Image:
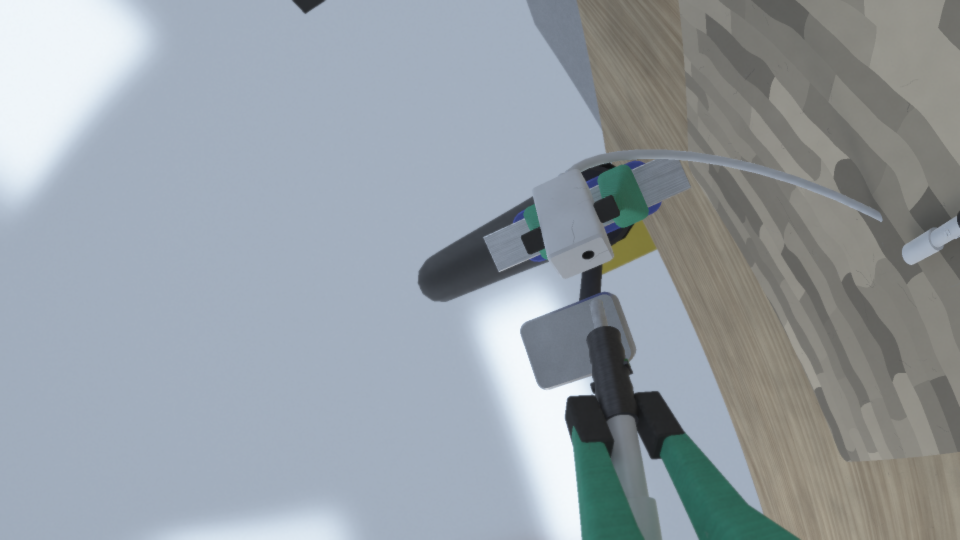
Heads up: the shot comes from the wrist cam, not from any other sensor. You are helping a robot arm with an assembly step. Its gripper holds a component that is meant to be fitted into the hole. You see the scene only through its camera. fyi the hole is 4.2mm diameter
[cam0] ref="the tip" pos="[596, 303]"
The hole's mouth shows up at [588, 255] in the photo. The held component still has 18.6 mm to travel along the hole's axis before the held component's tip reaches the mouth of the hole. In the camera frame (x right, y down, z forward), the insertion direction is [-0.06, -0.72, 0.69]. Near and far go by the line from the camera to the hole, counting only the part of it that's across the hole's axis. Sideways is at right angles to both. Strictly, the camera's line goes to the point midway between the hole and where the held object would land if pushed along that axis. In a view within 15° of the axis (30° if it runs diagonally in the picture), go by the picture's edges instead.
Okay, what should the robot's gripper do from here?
Tilt the component's tail end 2° right and 12° farther from the camera, pivoting on its tip. Move the component 2 mm right. Then guide it straight in.

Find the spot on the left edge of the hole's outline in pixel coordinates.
[581, 257]

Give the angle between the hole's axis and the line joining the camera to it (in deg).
49°

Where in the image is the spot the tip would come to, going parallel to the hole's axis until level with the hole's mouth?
[582, 256]

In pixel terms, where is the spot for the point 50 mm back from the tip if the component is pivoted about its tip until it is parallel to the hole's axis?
[638, 471]
